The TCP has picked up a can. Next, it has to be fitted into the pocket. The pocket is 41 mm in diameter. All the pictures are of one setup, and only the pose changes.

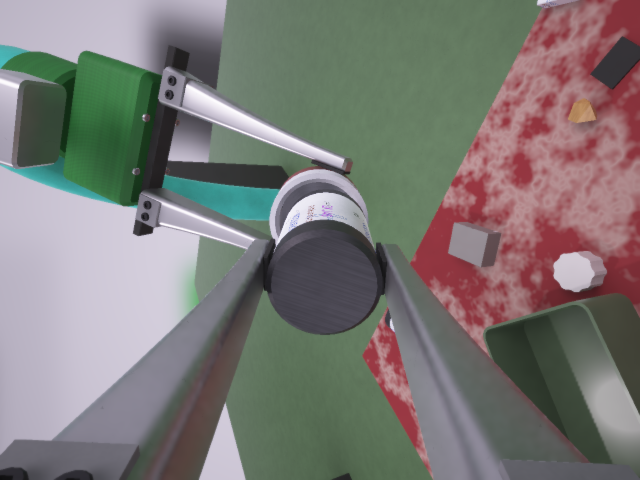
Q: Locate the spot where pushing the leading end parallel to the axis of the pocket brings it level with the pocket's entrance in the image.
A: (325, 223)
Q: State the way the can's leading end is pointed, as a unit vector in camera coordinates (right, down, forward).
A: [0.02, -0.33, 0.94]
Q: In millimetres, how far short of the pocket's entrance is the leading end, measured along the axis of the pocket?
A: Hard to tell from nearly end-on: probably 0 to 16 mm. A side view would settle it.

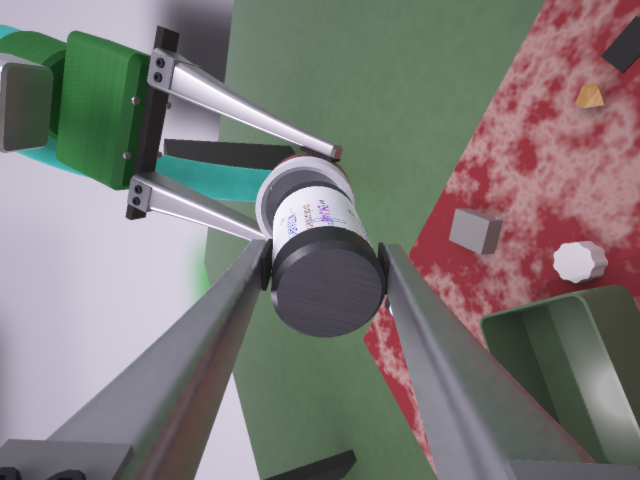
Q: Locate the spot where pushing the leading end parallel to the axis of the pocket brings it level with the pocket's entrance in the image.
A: (314, 214)
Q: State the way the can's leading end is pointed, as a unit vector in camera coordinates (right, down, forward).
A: [-0.09, -0.44, 0.89]
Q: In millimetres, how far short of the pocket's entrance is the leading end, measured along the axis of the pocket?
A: 7.5 mm

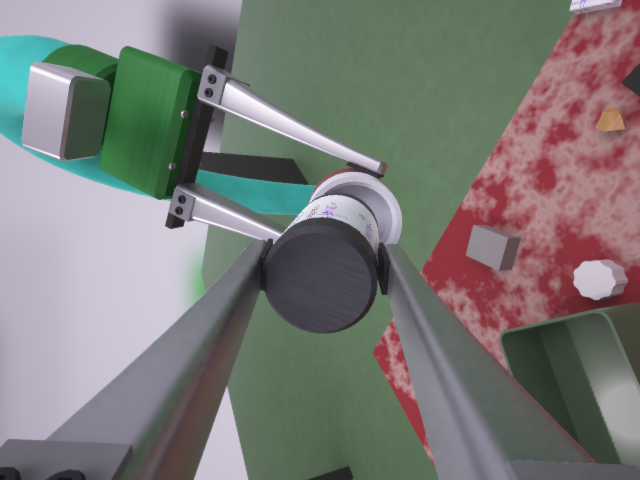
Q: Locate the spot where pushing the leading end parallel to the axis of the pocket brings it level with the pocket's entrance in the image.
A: (337, 224)
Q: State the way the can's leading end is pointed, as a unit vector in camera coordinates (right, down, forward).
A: [0.15, -0.29, 0.95]
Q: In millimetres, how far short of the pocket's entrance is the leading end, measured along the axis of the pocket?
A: 13.0 mm

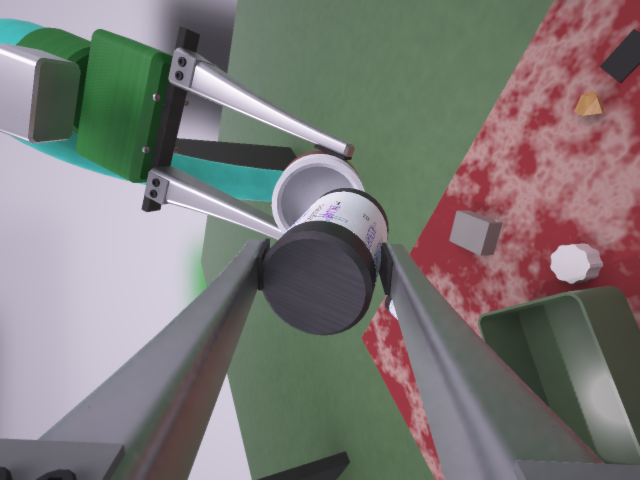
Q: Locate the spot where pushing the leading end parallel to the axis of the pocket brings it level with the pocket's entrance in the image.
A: (346, 215)
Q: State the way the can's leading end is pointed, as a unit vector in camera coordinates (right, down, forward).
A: [0.24, -0.35, 0.91]
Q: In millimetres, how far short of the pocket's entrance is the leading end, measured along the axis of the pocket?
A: Hard to tell from nearly end-on: probably 6 to 28 mm. A side view would settle it.

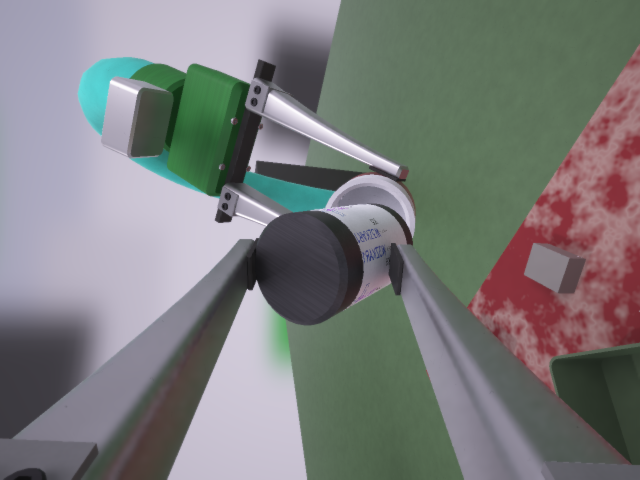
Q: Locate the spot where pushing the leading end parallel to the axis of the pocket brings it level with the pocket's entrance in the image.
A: (380, 230)
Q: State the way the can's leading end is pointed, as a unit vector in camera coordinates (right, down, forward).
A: [0.53, -0.13, 0.84]
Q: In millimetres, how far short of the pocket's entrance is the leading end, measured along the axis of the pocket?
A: Hard to tell from nearly end-on: probably 14 to 37 mm. A side view would settle it.

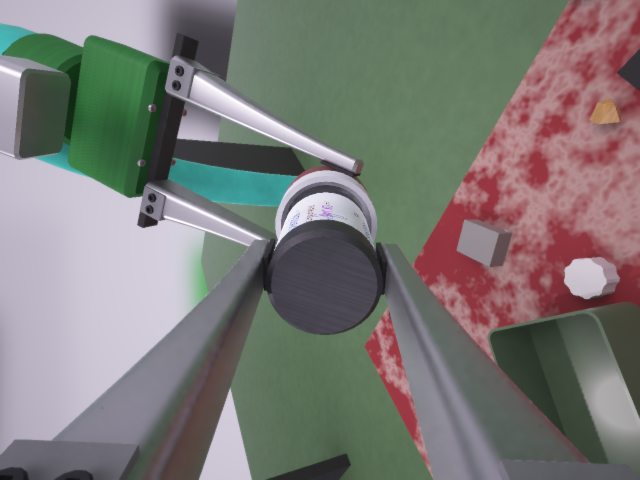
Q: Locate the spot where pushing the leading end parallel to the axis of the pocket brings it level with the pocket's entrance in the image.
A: (326, 226)
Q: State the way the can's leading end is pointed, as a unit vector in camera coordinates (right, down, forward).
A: [0.02, -0.33, 0.94]
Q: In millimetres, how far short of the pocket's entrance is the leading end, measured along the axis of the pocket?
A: 1.7 mm

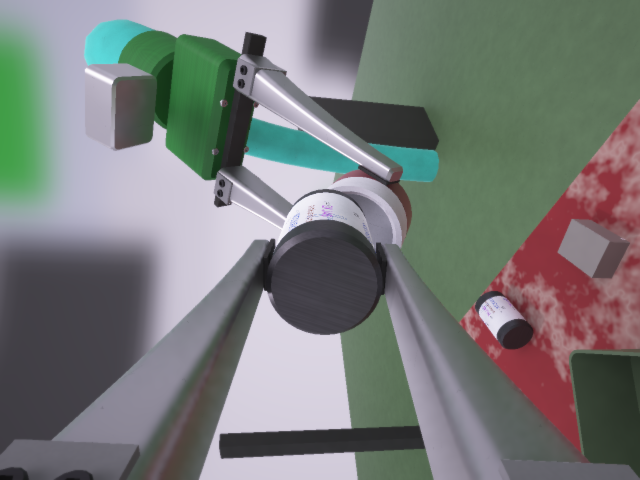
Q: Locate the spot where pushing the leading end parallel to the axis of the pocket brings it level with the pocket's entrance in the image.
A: (330, 222)
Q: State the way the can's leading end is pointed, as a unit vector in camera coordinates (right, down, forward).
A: [0.02, -0.33, 0.94]
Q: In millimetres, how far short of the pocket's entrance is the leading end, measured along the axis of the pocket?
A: 7.3 mm

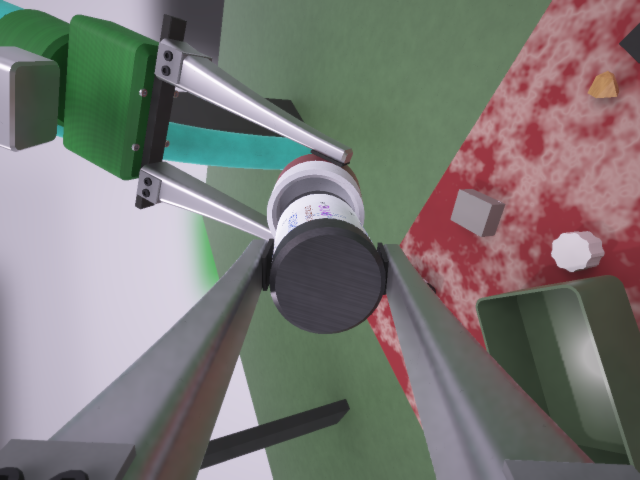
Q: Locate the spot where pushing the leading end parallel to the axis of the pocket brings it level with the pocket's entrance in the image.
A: (318, 220)
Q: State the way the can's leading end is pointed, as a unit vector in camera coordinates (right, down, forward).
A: [-0.06, -0.31, 0.95]
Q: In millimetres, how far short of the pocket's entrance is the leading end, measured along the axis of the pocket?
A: 11.3 mm
